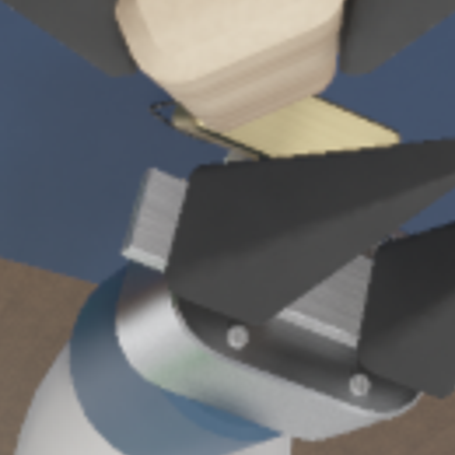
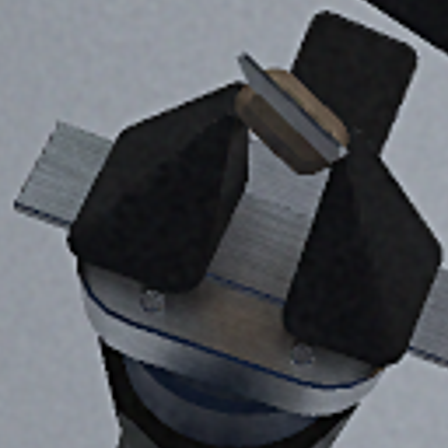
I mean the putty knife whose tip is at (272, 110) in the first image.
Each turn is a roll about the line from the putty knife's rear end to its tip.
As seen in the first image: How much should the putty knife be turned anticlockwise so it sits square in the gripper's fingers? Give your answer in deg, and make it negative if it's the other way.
-23
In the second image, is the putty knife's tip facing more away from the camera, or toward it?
Toward
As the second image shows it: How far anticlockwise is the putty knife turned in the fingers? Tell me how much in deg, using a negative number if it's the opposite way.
-23
